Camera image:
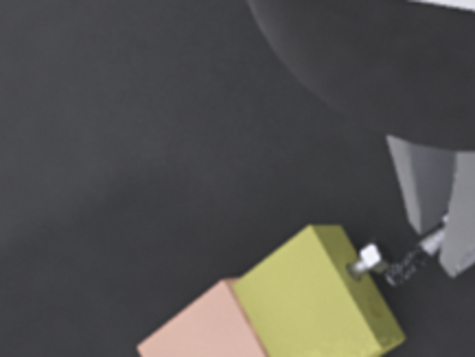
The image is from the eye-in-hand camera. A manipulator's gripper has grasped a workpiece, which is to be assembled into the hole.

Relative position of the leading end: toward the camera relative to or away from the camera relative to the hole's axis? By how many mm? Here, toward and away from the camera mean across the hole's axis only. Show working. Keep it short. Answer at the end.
Leading end at [392, 278], hole at [374, 308]
Gap along the axis ≈ 12.1 mm
Pushed straight in, it lands at [364, 298]
Its miss has a component of 2.2 px toward the camera
Scale that way ≈ 1.42 px/mm
Offset = 2.2 / 1.42 = 1.5 mm
Answer: Toward, 1.5 mm
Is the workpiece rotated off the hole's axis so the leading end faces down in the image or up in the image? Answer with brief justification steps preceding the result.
Leading end at [392, 278]
20 mm back along its center line: [437, 239]
If it were straight, that would be at [440, 245]
The difference has a component of 6.3 px up in the image
At about 3.22 px/mm, that's 6.3 / 3.22 = 2.0 mm
Its back end leans asin(2.0 / 20) = 6° that way, so its leading end points down in the image
Answer: Down
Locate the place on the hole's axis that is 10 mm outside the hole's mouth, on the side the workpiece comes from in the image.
[397, 292]
